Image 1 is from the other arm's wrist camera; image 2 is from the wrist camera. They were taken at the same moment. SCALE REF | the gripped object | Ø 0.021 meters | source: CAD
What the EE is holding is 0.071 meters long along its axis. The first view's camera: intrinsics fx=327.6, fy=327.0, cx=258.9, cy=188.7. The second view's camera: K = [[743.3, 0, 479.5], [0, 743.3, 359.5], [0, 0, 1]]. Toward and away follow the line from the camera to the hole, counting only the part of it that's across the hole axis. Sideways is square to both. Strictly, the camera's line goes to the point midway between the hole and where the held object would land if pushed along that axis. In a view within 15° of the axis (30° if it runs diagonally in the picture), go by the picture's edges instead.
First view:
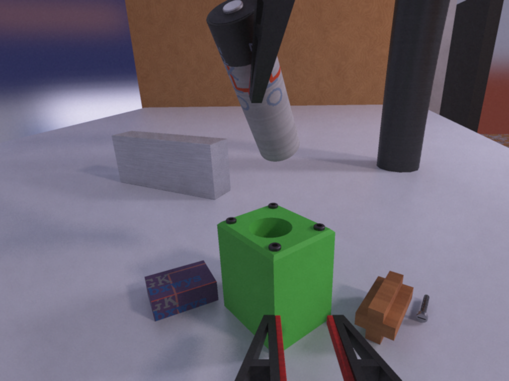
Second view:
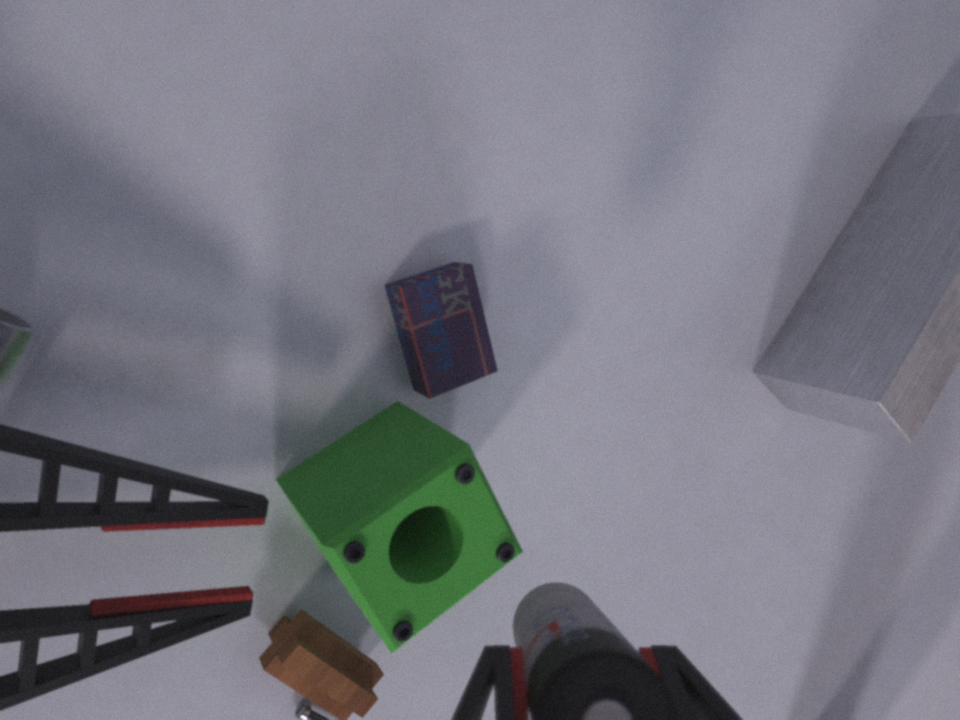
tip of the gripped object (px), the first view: (279, 146)
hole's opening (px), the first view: (270, 227)
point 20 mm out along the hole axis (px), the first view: (269, 189)
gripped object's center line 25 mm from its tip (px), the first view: (266, 108)
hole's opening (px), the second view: (427, 545)
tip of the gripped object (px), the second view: (556, 627)
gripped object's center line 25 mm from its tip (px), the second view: (569, 652)
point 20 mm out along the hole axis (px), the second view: (460, 577)
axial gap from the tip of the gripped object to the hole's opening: 36 mm
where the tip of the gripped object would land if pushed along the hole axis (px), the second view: (485, 565)
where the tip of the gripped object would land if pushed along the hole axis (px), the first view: (280, 210)
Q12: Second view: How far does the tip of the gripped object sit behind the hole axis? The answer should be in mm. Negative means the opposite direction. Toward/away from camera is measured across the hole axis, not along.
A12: 19
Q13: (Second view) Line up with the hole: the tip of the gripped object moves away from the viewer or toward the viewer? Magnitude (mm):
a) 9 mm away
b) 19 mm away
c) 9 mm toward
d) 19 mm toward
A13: d
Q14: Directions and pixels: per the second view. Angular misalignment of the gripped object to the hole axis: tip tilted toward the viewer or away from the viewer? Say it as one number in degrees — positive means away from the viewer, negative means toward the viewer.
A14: 33
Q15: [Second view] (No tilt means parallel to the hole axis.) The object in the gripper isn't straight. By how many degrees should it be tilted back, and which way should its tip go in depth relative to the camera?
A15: 33°, tip toward the camera
